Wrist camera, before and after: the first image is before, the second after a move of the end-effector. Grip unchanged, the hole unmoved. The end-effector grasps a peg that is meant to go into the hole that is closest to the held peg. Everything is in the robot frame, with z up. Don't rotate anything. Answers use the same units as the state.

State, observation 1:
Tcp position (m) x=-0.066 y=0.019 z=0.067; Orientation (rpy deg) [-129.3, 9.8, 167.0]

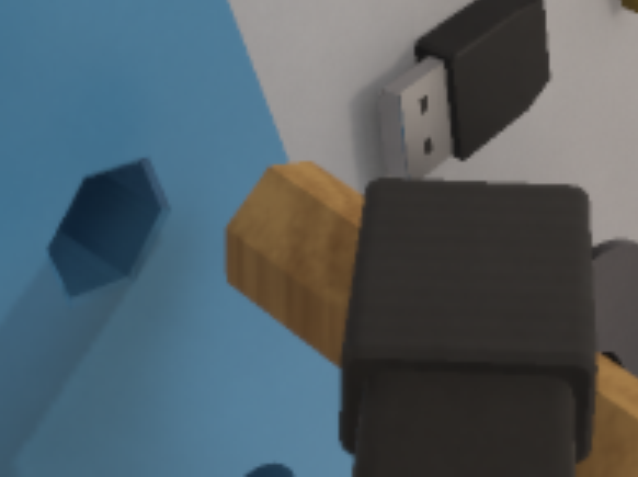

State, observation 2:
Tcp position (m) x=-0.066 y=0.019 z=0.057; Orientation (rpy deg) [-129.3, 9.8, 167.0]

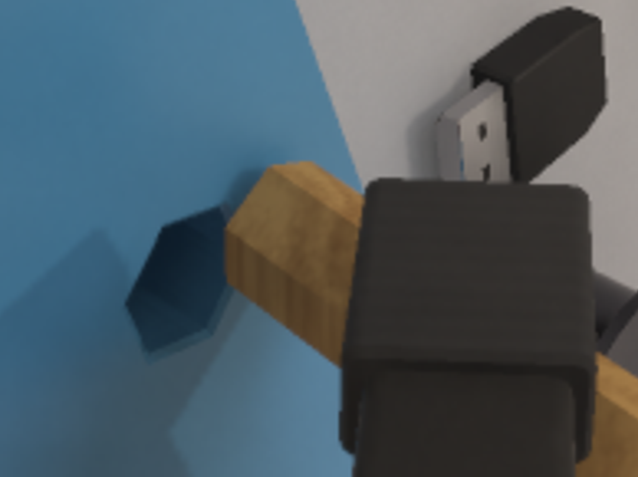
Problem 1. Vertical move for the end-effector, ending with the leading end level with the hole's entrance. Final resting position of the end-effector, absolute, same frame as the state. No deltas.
x=-0.066 y=0.019 z=0.056
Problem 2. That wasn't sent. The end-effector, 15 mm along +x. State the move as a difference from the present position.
x=0.015 y=0.000 z=0.000
